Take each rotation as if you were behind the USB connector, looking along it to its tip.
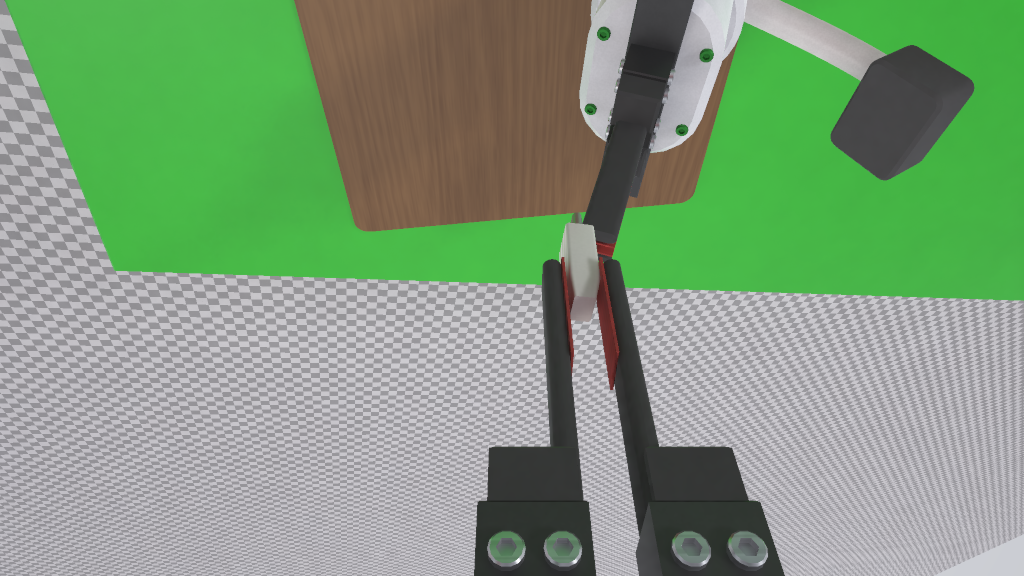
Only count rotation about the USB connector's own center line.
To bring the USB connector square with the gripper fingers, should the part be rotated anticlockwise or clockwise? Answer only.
Anticlockwise
